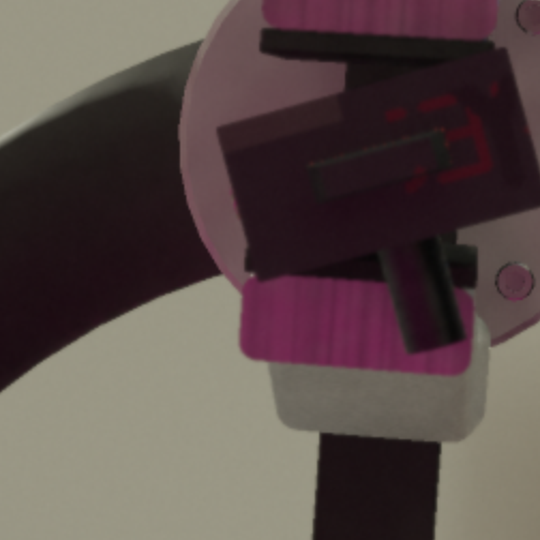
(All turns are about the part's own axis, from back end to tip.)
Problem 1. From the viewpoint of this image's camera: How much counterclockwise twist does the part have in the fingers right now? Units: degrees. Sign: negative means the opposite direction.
19
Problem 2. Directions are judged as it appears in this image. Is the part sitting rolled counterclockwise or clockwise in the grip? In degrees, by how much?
Counterclockwise, 19 deg
